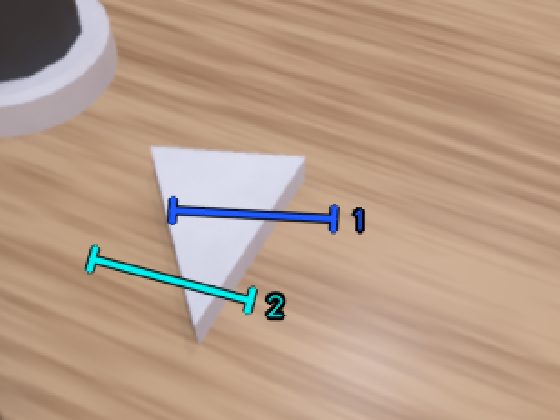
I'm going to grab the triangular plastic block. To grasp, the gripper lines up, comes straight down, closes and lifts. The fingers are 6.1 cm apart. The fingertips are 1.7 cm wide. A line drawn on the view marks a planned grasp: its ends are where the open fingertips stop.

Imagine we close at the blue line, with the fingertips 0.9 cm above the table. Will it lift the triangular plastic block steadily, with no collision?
No.
